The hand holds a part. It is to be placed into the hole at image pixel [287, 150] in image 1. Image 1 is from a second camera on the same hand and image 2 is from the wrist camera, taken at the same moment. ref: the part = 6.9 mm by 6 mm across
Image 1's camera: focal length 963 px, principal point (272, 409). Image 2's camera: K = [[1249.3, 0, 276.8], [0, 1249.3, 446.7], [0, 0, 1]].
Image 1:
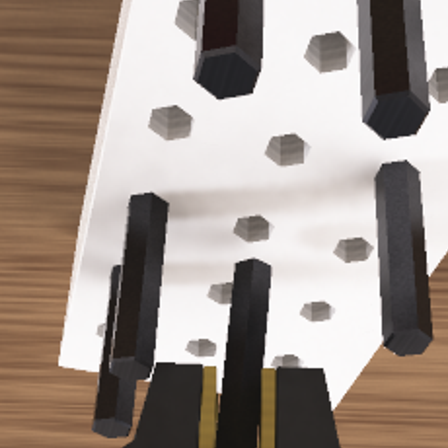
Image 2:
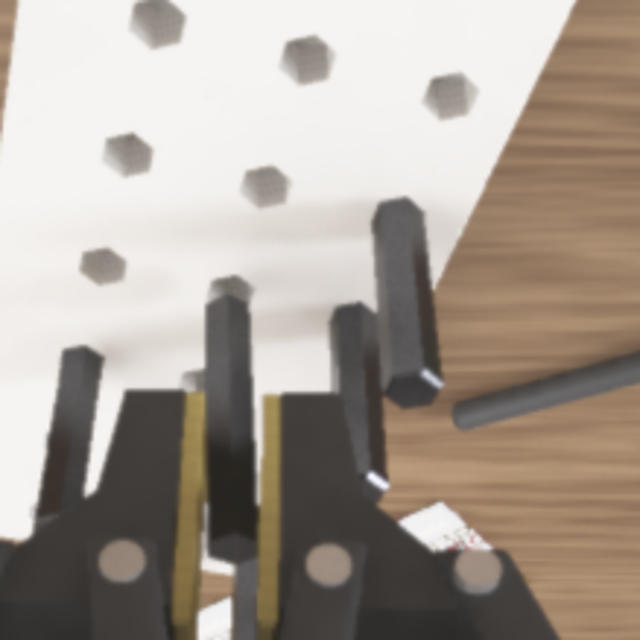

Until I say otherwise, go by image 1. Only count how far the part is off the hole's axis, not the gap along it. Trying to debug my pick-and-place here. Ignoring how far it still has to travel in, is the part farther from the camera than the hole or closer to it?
Farther

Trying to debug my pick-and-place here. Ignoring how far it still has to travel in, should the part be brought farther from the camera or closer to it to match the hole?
Closer

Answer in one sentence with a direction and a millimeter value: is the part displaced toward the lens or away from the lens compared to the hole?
It is displaced 20.3 mm away from the lens.

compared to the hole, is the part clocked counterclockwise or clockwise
counterclockwise

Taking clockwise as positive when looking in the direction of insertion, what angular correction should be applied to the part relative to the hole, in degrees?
14.2°

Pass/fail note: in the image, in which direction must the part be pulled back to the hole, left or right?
Right

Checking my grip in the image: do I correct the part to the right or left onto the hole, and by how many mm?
Right, 4.9 mm

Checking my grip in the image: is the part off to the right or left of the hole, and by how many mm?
Left, 4.9 mm

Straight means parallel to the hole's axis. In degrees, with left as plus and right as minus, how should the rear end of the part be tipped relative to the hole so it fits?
-3.0°

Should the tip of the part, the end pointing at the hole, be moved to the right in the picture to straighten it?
No
